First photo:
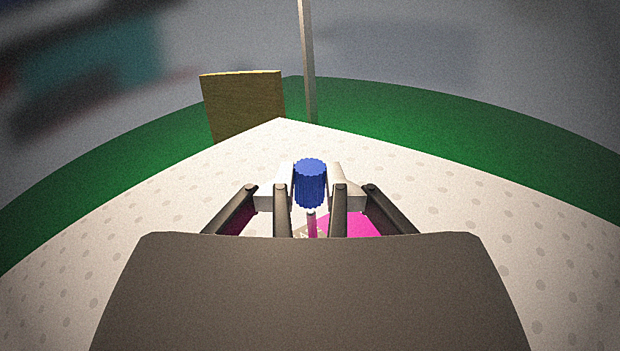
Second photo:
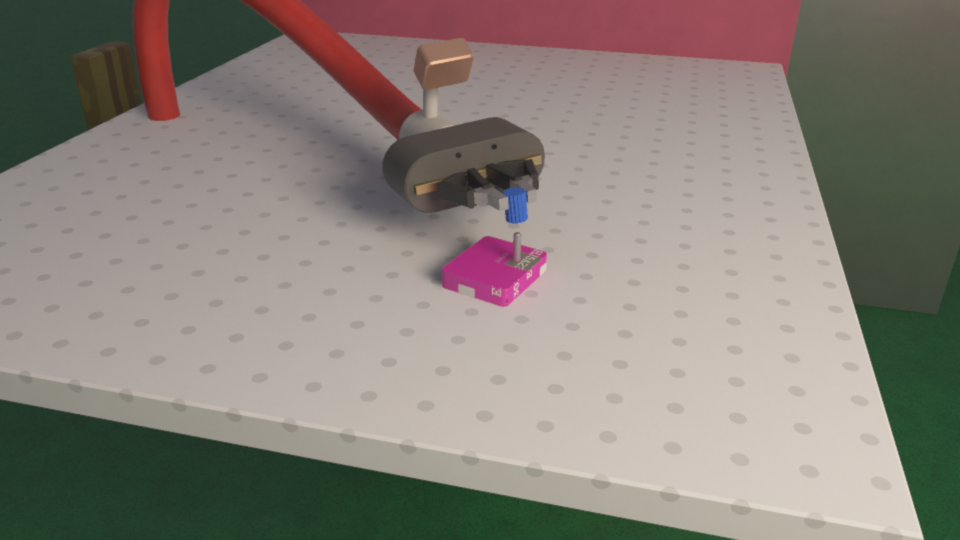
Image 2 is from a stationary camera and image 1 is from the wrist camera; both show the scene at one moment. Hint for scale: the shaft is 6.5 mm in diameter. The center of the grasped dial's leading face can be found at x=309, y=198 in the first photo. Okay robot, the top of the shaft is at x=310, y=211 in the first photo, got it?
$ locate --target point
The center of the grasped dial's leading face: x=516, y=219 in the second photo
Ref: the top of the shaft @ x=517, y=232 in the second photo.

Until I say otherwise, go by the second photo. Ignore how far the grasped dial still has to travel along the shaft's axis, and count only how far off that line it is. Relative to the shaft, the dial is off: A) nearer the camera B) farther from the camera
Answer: B
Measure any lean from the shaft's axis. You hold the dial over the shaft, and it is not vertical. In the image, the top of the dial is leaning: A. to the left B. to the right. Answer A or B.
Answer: A
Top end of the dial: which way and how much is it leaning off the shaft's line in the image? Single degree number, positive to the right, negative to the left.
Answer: -6.9°
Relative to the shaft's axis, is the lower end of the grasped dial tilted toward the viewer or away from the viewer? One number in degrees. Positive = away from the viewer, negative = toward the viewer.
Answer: -1.7
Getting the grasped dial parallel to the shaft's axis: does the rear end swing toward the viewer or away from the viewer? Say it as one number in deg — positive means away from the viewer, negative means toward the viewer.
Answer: -1.7
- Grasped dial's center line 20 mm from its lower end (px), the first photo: x=310, y=172
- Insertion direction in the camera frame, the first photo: [0.07, 0.85, 0.53]
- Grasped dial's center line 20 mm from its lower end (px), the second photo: x=514, y=196
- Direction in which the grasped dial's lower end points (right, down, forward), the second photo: [0.11, 0.89, 0.44]
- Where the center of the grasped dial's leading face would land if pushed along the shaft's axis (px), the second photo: x=516, y=232
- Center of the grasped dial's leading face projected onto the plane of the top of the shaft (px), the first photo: x=310, y=213
